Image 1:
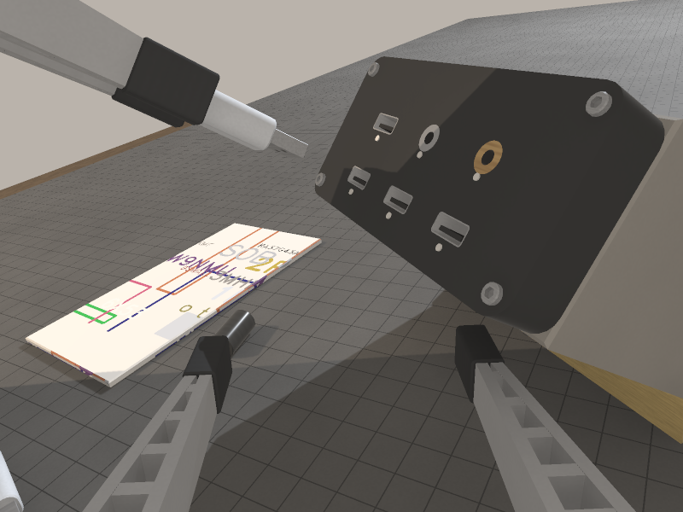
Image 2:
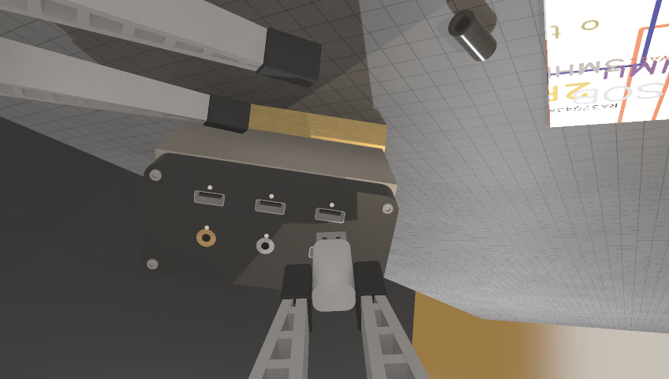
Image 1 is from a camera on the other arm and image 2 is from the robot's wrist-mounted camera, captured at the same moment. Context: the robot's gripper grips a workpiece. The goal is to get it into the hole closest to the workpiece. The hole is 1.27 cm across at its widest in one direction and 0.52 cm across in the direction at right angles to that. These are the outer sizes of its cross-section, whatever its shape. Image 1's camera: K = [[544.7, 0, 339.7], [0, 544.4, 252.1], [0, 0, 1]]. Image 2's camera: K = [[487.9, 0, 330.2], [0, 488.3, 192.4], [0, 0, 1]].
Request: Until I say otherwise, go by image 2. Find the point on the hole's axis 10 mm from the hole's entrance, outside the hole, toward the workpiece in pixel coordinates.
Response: [330, 224]

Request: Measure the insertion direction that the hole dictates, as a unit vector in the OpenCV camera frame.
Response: [-0.02, -0.36, 0.93]

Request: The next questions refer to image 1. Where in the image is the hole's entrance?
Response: [358, 177]

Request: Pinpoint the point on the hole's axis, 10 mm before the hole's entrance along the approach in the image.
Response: [334, 165]

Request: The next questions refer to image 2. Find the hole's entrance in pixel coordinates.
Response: [330, 215]

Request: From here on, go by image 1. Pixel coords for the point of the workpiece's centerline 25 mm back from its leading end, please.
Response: [226, 116]

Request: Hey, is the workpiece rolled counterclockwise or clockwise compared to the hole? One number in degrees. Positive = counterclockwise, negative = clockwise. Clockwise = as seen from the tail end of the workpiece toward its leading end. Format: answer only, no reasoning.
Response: 11

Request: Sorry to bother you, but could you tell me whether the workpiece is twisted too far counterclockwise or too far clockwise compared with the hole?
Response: Counterclockwise

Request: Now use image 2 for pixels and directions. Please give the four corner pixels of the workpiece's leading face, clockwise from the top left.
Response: [316, 232], [345, 231], [346, 241], [316, 242]

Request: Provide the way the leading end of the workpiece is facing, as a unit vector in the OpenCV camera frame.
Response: [-0.02, -0.36, 0.93]

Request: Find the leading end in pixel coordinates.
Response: [331, 236]

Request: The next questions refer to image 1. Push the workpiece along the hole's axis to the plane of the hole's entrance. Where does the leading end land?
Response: [357, 179]

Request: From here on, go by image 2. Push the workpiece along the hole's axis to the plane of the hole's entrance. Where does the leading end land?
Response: [330, 213]

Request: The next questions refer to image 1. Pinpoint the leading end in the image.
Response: [298, 151]

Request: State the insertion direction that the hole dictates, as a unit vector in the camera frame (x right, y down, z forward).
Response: [0.81, 0.31, 0.50]

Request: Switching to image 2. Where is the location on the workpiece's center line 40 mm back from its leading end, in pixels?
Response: [333, 290]

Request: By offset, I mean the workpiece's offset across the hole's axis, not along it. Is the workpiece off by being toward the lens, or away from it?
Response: Toward the lens, 1 mm.

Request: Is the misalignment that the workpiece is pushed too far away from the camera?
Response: No
